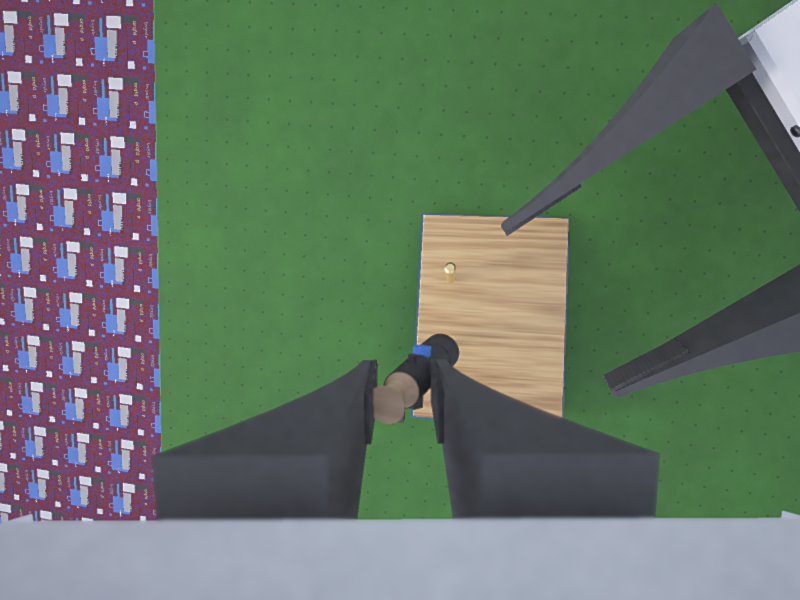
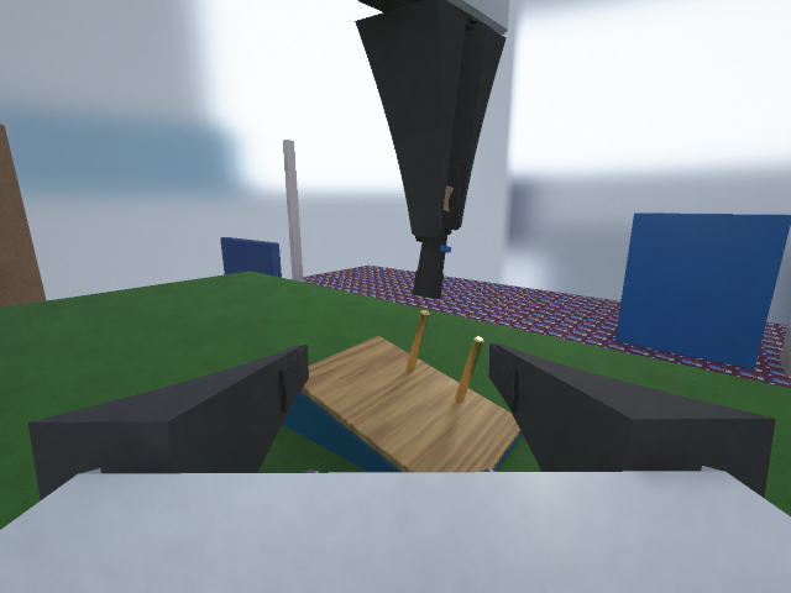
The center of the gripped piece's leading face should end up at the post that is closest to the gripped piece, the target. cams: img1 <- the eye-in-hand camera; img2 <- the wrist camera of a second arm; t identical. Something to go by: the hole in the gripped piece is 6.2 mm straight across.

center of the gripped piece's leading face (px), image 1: (441, 351)
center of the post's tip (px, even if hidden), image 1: (446, 345)
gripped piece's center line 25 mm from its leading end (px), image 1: (425, 367)
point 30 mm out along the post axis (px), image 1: (445, 346)
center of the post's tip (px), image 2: (425, 311)
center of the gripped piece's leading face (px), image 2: (426, 296)
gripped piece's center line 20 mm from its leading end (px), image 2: (431, 265)
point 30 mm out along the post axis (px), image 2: (436, 266)
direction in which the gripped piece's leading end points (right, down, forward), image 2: [-0.14, 0.99, 0.05]
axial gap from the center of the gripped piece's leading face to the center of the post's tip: 8.5 mm
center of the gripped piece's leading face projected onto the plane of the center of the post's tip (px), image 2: (423, 308)
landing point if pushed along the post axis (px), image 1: (441, 350)
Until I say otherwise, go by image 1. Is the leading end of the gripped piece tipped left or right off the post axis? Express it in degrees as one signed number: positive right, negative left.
15
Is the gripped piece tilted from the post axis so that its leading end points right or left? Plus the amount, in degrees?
15 deg right
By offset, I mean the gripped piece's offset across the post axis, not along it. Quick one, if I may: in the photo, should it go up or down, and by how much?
Up, 2.8 mm
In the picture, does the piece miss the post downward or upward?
It misses downward in the picture.
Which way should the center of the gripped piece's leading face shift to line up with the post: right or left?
right
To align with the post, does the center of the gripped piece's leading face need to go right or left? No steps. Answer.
right
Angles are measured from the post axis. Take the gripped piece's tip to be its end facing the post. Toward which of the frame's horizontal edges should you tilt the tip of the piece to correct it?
Toward the bottom edge
